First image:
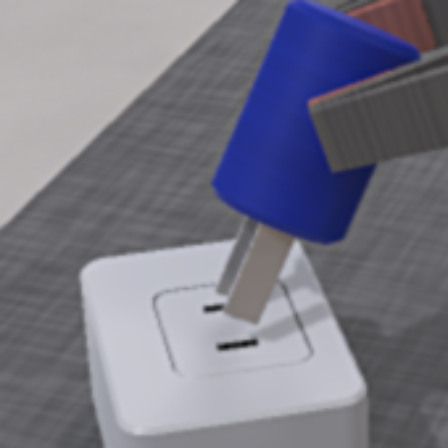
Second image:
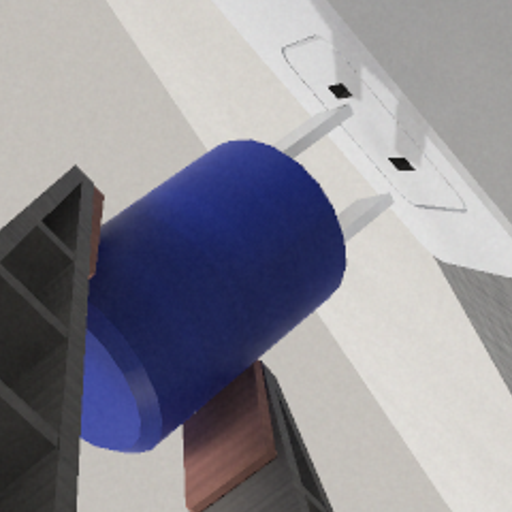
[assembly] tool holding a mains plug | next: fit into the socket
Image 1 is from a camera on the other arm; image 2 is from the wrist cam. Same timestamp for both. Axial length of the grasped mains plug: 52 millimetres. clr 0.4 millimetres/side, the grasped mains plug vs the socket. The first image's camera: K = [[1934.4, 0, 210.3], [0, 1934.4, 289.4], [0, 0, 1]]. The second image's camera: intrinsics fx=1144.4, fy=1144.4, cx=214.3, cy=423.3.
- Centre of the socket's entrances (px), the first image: (230, 325)
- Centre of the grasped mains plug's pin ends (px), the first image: (234, 308)
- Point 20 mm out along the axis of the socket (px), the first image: (224, 223)
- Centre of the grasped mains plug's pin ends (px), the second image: (357, 156)
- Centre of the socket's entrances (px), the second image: (371, 128)
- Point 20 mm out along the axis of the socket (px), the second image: (262, 235)
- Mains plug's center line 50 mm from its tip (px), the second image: (85, 365)
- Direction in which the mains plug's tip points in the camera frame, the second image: [0.66, -0.57, 0.49]
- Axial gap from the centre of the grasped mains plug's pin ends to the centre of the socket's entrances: 0.4 cm
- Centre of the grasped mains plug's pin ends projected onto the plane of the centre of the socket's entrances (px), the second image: (378, 135)
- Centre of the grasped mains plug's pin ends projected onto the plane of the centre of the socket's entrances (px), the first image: (235, 328)
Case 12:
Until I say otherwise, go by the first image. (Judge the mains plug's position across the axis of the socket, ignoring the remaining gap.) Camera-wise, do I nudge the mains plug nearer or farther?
farther
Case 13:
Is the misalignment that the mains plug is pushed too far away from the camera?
No
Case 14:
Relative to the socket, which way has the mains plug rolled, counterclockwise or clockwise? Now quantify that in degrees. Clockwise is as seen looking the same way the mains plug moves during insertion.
Clockwise, 7 degrees
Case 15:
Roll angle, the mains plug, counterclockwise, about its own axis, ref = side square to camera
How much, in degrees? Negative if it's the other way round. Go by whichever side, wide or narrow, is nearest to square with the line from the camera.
12
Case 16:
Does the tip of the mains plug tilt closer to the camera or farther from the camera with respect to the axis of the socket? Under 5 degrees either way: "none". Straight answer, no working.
Closer
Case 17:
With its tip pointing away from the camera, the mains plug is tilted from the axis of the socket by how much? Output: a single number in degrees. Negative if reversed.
-18
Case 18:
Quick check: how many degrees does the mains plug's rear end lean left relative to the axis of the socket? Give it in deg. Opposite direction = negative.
-26
